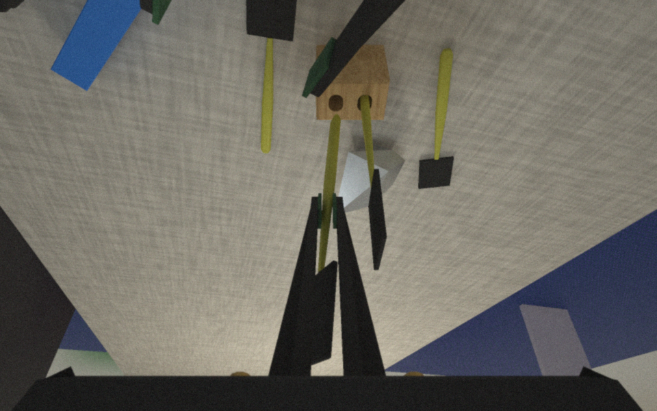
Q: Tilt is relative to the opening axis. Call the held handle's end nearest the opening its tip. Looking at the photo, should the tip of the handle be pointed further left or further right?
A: It should be pointed further left.
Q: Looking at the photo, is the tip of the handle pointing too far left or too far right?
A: It's pointing too far right.
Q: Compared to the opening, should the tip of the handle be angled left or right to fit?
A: Left.
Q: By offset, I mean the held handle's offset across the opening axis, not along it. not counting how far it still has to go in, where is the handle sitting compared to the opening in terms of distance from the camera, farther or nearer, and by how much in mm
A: farther, 3.2 mm
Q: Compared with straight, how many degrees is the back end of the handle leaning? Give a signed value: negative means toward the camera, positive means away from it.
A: +2°
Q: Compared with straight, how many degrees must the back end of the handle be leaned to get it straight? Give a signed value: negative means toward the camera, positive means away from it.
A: -2°
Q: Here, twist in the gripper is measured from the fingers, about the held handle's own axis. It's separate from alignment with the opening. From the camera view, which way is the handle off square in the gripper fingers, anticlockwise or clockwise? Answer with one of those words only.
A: clockwise
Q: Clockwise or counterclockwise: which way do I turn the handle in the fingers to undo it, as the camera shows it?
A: counterclockwise
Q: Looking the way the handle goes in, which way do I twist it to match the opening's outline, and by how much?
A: Counterclockwise, 26°
